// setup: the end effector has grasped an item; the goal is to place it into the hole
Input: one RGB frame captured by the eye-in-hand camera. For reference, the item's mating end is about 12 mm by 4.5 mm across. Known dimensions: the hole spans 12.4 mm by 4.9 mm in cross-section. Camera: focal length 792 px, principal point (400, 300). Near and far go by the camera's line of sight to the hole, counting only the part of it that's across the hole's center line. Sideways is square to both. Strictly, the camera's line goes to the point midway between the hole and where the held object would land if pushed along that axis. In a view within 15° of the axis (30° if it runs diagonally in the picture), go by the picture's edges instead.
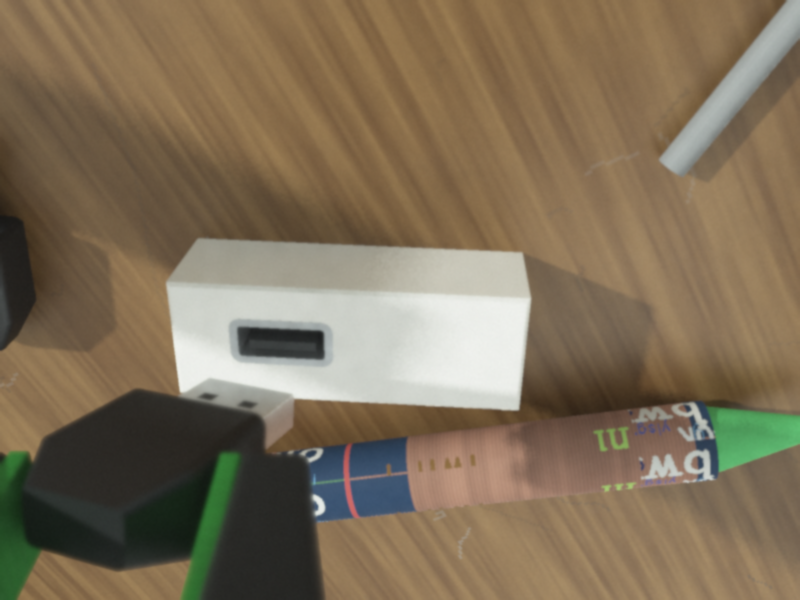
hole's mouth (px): (281, 343)
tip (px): (250, 401)
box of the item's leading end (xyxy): [208, 376, 294, 427]
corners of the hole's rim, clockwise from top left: (236, 325), (324, 330), (325, 360), (239, 355)
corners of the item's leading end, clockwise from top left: (208, 376), (294, 393), (293, 427), (208, 409)
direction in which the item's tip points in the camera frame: [0.32, -0.23, 0.92]
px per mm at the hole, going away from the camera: 6.0
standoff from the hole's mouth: 14.6 mm
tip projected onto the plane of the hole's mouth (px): (274, 342)
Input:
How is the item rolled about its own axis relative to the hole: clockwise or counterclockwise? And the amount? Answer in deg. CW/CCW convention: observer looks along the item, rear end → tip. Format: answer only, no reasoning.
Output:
0°
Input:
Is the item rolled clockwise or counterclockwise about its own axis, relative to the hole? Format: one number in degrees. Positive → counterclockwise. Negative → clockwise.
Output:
0
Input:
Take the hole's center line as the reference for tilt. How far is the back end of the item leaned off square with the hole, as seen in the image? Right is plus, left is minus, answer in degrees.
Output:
-19°
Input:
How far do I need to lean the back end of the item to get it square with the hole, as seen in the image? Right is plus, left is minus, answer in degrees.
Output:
19°
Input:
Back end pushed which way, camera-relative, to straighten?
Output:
Away from the camera.
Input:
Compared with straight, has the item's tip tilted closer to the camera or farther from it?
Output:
Farther from the camera.
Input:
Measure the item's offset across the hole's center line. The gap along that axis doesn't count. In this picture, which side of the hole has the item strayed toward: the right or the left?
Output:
It has strayed toward the left.
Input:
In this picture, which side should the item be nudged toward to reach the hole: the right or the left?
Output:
It should be nudged toward the right.
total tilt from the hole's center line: 20°
